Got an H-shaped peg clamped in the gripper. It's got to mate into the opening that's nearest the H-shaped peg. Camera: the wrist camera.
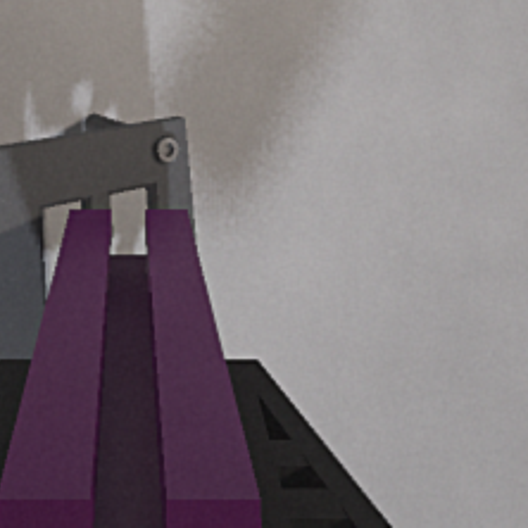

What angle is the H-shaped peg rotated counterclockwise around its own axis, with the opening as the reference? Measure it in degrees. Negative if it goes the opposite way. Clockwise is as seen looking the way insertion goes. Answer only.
-4.6

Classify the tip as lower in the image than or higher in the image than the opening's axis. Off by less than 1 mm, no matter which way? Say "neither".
neither

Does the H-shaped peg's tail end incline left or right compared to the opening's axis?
Left

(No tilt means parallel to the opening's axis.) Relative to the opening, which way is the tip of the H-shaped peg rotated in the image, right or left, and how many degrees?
Right, 23.9 degrees

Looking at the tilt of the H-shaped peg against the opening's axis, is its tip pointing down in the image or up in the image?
Up

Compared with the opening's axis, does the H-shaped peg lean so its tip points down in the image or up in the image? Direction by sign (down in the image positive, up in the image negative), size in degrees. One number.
-2.4

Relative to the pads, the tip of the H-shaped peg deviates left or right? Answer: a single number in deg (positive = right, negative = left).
0.0

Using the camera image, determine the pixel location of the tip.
[128, 273]

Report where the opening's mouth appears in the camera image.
[104, 263]

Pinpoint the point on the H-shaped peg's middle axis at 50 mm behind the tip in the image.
[128, 418]

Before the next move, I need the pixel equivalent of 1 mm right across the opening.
4.7

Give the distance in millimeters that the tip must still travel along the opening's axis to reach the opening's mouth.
8 mm

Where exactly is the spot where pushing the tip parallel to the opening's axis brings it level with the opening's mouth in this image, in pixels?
[111, 260]
